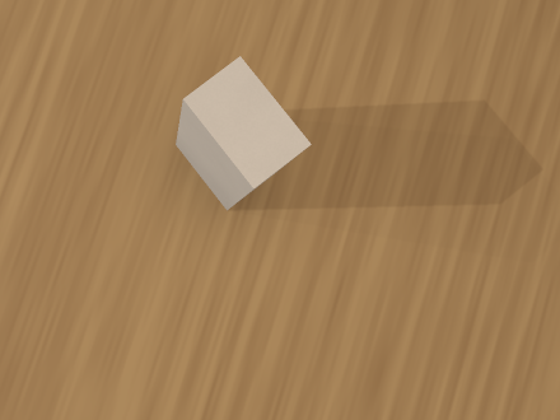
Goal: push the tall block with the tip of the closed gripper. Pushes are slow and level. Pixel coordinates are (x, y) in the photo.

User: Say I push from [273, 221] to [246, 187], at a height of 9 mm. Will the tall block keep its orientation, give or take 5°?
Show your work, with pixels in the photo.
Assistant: In the photo, it goes mostly up.
The center of mass is at [232, 144]. Projected to the push's height, it's at [223, 158].
The push's line passes through the center of mass.
Pushing up, through the center of mass, slides it with almost no turn.
Answer: Yes
